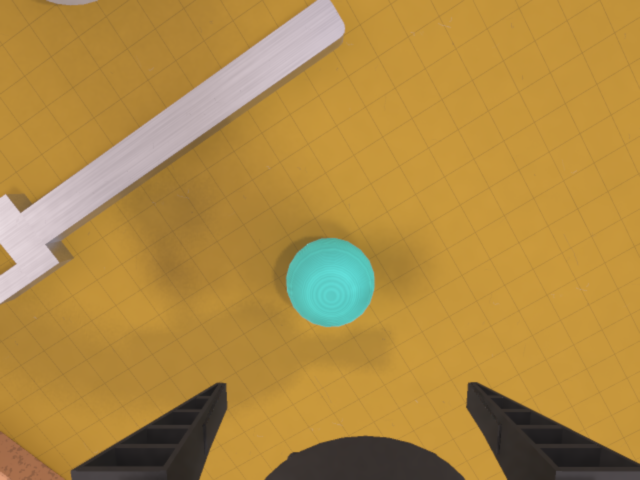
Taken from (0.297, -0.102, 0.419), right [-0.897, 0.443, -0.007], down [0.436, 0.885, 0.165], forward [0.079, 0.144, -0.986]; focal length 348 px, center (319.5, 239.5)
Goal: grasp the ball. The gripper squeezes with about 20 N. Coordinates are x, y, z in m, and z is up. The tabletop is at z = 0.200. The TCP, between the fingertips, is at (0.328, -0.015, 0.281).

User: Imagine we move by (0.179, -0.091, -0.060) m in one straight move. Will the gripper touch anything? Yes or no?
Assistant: No

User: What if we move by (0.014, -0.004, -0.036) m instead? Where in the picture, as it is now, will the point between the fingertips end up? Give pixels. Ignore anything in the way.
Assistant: (315, 359)

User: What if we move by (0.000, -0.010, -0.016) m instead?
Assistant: (335, 357)

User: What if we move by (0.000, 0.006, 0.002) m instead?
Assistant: (352, 408)

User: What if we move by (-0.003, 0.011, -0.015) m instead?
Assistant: (360, 392)
